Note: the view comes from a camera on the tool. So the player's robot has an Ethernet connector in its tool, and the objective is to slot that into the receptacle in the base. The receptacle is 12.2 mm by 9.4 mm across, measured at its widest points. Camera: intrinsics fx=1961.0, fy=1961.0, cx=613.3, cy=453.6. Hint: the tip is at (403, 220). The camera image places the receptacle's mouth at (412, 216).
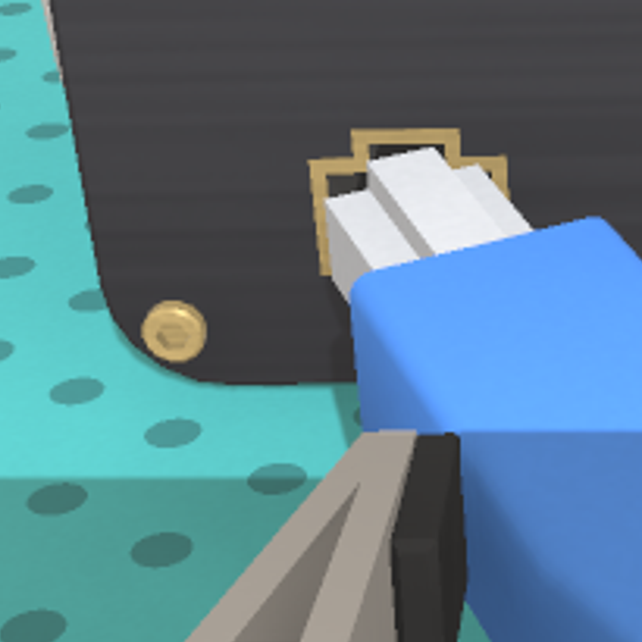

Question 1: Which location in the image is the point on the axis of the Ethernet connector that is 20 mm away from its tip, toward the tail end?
(512, 366)
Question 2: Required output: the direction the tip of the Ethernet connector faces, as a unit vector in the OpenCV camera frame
[-0.43, -0.56, 0.71]
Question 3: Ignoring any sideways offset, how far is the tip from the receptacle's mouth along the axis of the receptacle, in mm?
4.1 mm
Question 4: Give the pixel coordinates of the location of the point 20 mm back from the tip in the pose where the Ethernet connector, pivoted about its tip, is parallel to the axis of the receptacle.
(372, 355)
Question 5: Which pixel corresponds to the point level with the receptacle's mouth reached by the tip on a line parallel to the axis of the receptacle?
(409, 196)
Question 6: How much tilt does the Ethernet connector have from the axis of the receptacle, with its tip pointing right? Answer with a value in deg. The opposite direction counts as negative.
-26
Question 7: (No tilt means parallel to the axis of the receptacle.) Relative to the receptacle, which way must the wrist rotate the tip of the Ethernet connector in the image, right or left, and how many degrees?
Right, 26 degrees
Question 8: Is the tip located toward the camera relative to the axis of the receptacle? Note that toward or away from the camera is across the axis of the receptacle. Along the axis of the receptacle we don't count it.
yes
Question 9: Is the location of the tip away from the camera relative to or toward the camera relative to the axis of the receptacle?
toward
